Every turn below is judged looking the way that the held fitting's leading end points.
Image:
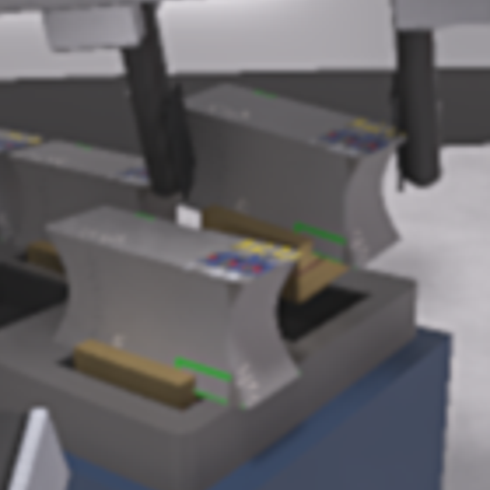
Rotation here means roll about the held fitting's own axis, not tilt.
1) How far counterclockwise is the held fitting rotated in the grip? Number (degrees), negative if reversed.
-28

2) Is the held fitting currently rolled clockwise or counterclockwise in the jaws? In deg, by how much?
28° clockwise

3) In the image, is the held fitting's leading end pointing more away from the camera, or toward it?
away
